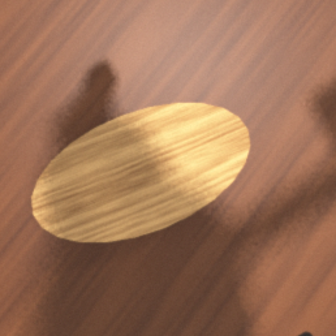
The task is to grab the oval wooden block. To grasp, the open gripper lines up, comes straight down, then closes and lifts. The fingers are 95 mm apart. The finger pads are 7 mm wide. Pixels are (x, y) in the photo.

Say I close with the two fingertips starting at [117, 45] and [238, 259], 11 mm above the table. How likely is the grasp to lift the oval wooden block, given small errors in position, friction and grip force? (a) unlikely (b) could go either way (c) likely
b
